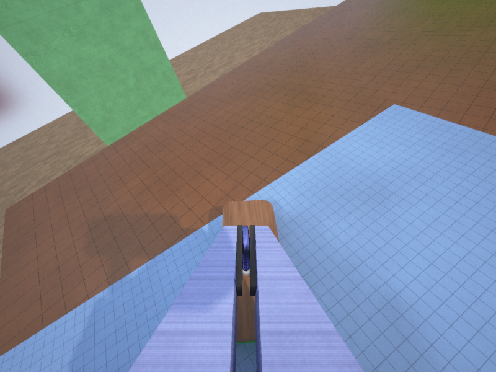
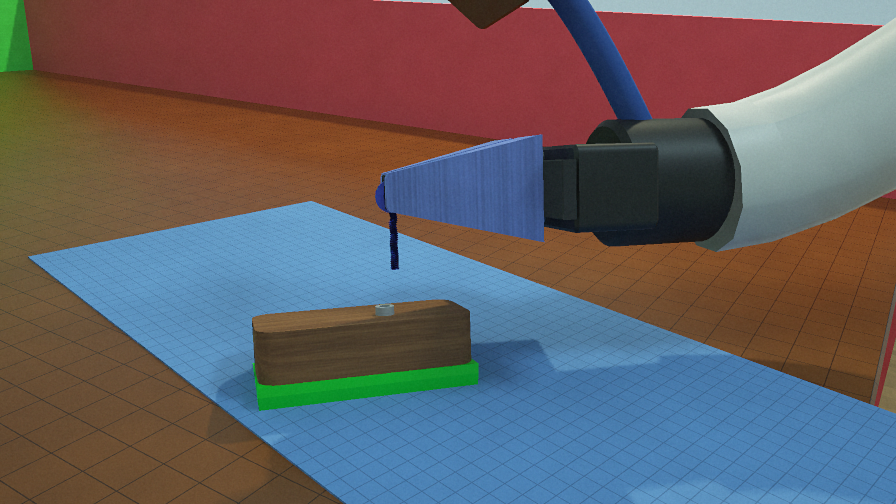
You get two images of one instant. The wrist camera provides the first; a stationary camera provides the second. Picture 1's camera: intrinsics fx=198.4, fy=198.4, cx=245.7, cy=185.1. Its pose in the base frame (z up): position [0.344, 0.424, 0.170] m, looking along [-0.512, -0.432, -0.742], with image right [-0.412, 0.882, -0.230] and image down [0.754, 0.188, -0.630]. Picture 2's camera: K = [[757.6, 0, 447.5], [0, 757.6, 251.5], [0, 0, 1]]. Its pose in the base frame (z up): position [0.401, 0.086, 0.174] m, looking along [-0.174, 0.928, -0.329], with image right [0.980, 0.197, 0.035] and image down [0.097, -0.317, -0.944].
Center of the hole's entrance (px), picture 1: [246, 267]
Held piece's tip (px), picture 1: [246, 267]
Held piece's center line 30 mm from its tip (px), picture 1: [245, 243]
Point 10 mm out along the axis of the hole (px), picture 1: [246, 261]
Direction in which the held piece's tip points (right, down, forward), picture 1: [0.00, 0.66, 0.76]
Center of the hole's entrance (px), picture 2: [384, 306]
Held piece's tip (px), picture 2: [394, 269]
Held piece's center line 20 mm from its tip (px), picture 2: [393, 223]
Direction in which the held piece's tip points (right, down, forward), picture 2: [0.03, 0.99, 0.11]
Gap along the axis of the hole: 15.8 mm
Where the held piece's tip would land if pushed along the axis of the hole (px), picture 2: [396, 305]
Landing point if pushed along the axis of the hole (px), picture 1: [246, 275]
